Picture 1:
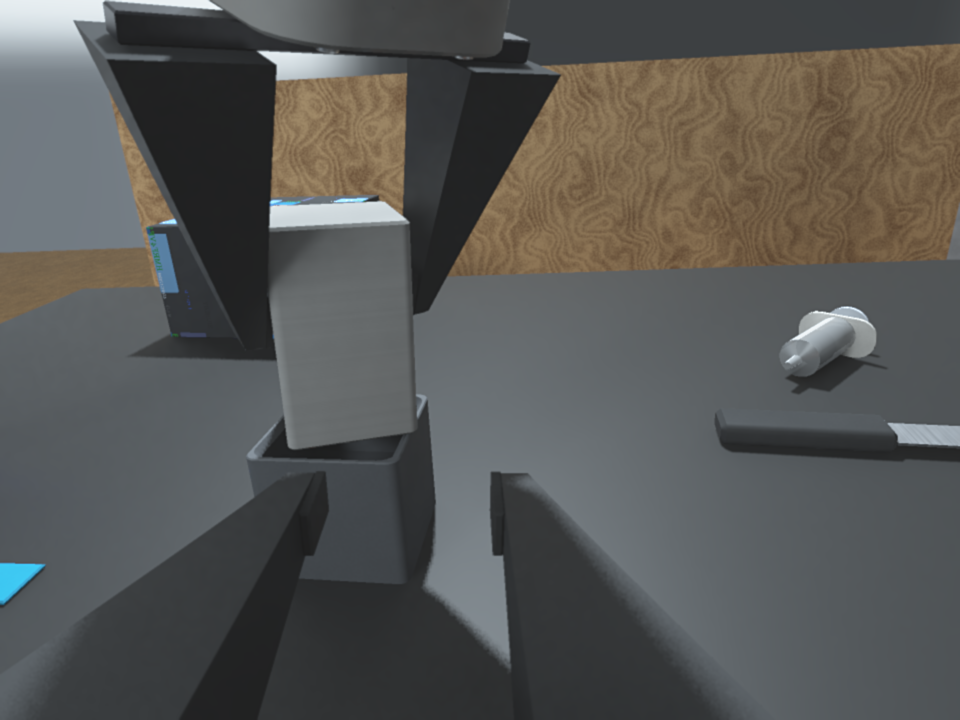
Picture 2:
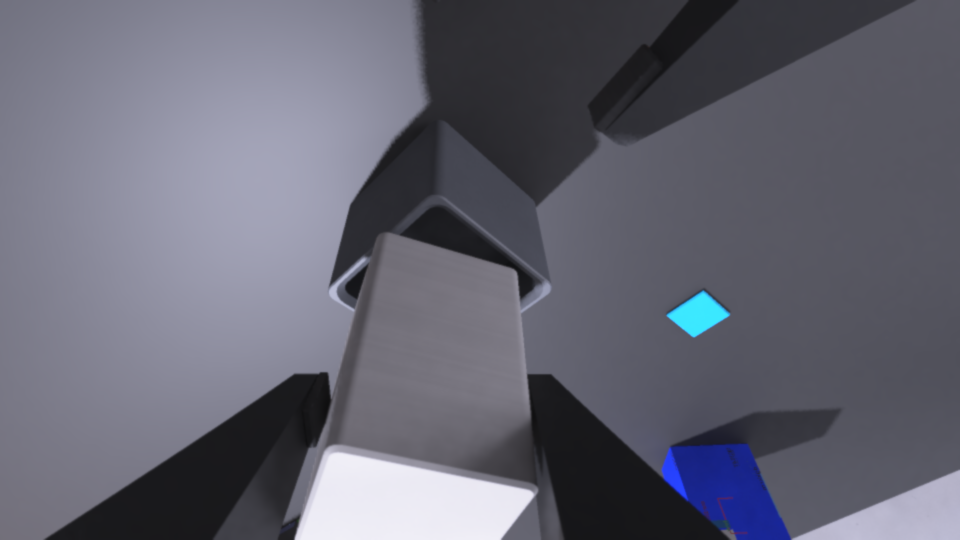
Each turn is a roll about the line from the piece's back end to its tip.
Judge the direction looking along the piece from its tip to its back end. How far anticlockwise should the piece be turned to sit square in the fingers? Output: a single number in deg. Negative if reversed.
-20
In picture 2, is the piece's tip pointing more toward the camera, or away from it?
Away
